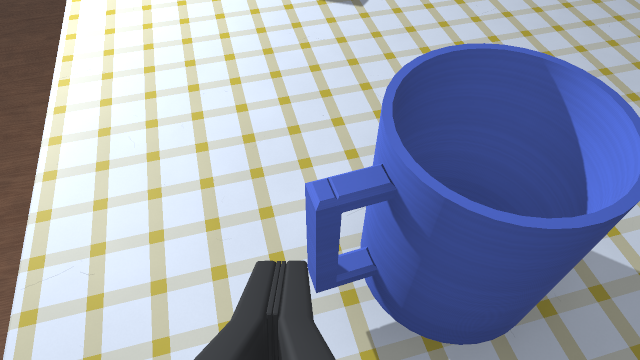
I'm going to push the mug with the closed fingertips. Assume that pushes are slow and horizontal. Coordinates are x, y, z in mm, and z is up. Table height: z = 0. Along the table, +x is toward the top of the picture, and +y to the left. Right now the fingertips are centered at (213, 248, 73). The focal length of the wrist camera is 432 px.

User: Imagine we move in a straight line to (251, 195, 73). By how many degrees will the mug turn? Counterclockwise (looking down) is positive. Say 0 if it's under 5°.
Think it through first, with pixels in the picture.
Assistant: The push goes from (282, 292) to (435, 191).
In the picture, it goes mostly right.
The center of mass is at (454, 216). Projected to the push's height, it's at (476, 167).
The push's line passes through the center of mass.
Pushing right, through the center of mass, slides it with almost no turn.
Answer: 0

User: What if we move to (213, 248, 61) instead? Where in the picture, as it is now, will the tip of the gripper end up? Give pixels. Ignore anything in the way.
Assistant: (284, 308)

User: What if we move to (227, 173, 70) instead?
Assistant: (512, 255)

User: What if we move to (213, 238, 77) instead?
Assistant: (314, 286)

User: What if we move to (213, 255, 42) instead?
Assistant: (267, 329)

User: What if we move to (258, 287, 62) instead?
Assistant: (188, 192)

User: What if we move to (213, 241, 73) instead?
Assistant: (304, 292)

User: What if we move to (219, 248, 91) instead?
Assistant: (279, 241)
